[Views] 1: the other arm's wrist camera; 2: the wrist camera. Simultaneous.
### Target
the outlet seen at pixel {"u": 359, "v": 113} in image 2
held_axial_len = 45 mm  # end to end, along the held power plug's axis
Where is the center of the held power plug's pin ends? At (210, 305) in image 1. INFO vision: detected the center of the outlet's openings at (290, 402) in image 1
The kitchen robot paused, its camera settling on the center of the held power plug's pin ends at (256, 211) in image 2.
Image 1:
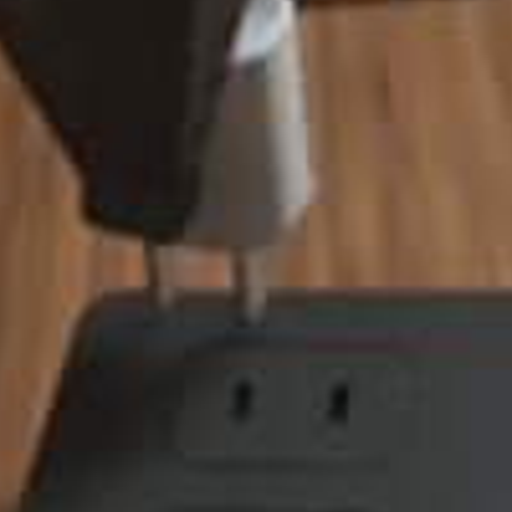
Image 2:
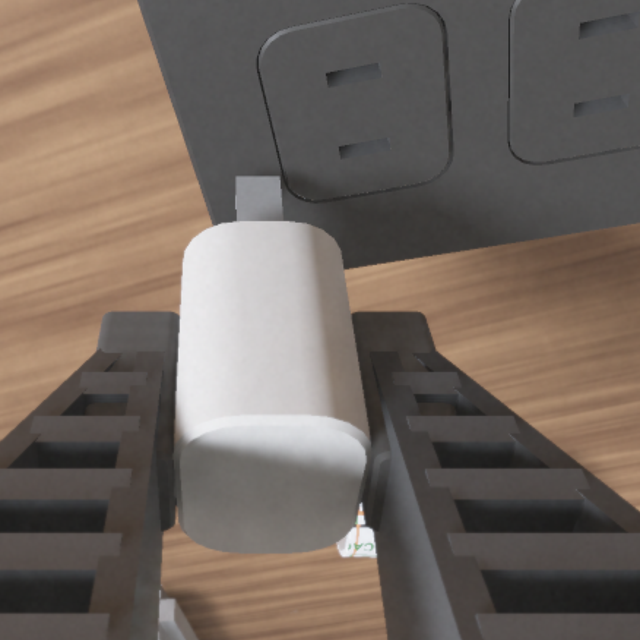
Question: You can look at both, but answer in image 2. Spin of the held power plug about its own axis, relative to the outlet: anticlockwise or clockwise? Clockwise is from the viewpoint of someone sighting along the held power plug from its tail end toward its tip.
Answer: clockwise

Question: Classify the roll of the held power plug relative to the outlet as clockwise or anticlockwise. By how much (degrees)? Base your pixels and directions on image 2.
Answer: 13° clockwise

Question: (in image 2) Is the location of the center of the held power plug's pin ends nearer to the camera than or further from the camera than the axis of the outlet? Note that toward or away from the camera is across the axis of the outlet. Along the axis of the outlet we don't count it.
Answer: further

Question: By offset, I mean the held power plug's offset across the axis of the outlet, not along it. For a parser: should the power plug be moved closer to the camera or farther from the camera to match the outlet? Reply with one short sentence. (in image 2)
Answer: It should be moved closer to the camera.

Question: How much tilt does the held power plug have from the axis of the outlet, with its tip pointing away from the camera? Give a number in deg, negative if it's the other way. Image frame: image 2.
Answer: 0

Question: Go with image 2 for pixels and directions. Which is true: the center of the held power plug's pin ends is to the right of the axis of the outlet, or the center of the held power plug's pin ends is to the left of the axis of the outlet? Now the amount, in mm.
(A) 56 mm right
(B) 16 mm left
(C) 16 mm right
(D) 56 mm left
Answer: B

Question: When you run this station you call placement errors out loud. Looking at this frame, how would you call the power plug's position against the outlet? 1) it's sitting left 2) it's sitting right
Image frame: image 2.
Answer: 1
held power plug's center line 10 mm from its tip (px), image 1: (202, 245)
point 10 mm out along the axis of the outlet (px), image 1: (283, 341)
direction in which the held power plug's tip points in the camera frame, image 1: [0.08, 0.82, 0.56]
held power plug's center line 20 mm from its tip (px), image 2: (261, 315)
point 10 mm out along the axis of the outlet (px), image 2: (369, 158)
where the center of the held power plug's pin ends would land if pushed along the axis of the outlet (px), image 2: (255, 201)
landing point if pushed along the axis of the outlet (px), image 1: (212, 319)

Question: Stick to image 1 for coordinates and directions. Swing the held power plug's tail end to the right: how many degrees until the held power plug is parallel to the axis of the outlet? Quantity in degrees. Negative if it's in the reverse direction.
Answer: 0
